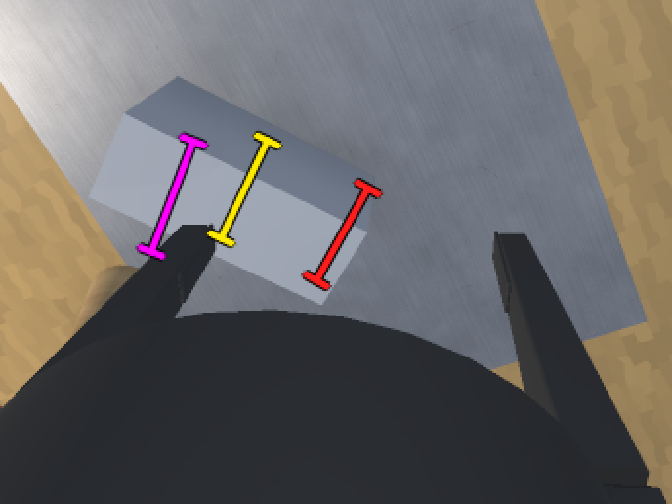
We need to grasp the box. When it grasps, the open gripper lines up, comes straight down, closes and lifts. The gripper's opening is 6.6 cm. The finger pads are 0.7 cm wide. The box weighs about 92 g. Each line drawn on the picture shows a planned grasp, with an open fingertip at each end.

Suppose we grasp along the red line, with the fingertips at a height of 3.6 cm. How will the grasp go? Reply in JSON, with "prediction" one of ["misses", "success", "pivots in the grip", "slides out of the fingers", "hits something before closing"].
{"prediction": "success"}
